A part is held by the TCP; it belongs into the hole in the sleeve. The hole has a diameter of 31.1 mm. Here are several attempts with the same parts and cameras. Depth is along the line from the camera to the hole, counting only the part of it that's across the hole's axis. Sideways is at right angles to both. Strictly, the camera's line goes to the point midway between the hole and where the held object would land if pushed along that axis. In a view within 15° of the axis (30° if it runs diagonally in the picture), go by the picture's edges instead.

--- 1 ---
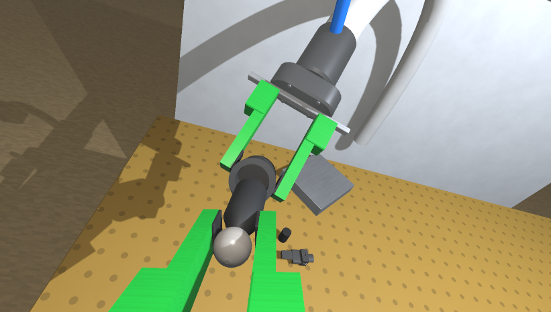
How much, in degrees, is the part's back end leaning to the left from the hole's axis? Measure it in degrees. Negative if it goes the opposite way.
6
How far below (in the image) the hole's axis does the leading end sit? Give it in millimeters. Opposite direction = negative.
6.6

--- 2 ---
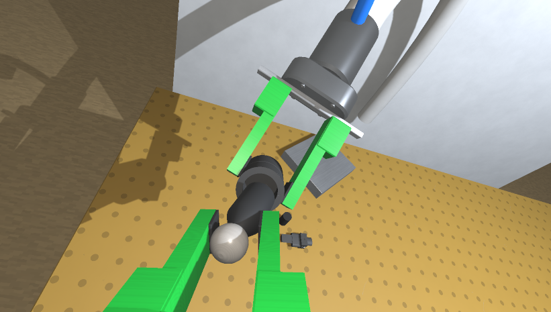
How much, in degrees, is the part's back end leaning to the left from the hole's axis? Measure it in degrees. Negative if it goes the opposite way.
13
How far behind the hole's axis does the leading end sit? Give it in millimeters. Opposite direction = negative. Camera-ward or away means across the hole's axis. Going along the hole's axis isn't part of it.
2.0

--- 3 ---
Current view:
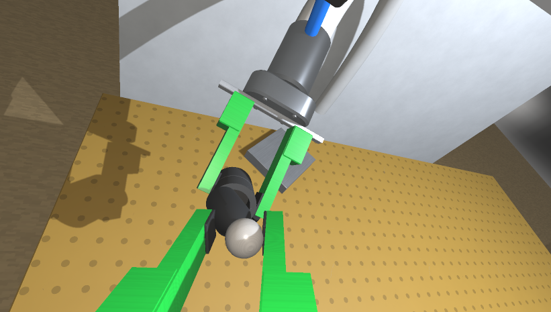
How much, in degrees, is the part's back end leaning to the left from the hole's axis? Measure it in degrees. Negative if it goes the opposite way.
-15
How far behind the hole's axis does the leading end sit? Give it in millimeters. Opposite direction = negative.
-9.1

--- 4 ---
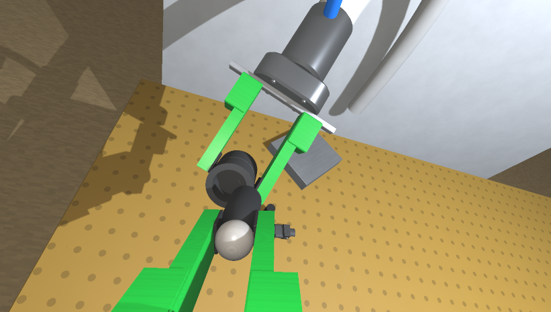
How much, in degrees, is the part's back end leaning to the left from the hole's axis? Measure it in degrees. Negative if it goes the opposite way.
0
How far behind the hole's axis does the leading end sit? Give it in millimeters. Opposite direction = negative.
2.3

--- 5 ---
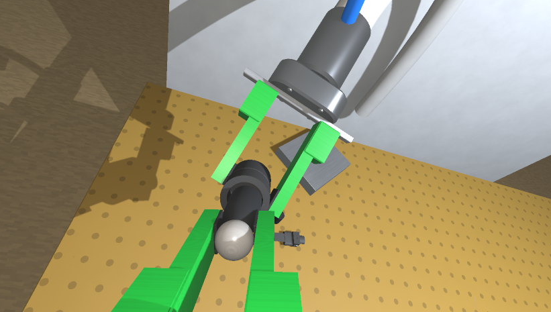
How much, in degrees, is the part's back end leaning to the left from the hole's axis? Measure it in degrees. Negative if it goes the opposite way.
0
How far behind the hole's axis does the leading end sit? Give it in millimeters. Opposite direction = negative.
0.4
